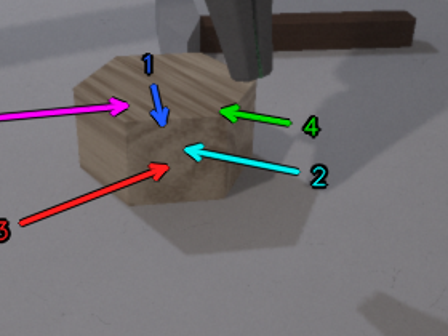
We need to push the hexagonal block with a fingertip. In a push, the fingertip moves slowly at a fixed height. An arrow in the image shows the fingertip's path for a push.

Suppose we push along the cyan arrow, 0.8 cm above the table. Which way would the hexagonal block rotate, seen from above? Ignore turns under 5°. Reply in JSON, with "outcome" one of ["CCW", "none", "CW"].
{"outcome": "none"}
